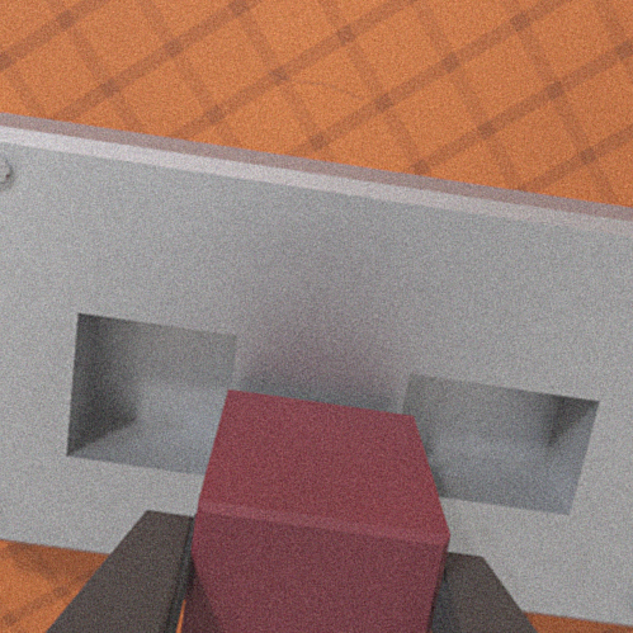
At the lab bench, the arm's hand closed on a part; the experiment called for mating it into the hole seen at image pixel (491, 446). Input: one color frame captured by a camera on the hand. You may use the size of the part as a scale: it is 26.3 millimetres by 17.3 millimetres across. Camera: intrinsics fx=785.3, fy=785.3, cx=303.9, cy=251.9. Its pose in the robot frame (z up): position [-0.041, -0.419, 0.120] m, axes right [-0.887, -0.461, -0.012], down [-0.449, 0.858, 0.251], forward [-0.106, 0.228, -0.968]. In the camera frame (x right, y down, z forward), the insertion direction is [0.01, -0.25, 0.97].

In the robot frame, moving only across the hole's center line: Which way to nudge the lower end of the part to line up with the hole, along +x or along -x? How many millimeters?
-x, 23.3 mm

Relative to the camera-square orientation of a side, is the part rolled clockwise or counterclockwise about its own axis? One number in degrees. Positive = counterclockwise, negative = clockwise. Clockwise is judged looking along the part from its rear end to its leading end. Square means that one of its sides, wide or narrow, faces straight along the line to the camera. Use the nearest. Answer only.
-9

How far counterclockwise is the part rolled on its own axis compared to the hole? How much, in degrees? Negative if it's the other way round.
0

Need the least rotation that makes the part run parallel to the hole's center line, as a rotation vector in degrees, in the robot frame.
[-2, -1, 0]

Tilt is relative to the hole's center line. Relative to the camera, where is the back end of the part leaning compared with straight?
Toward the camera

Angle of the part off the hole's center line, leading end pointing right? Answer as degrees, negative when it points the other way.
-1

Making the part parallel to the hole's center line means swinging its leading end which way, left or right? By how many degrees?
right, 1°

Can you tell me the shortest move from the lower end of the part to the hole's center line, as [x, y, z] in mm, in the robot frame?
[-23.3, -12.3, 0.0]
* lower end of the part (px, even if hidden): (311, 456)
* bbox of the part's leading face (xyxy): [219, 392, 406, 517]
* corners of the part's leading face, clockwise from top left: (233, 392), (406, 417), (387, 517), (219, 493)
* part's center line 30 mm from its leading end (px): (312, 587)
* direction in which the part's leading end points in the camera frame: [0.01, -0.21, 0.98]
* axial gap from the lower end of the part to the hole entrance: 2.9 mm
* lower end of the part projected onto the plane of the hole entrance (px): (311, 446)
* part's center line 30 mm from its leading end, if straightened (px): (311, 598)
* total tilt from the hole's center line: 2°
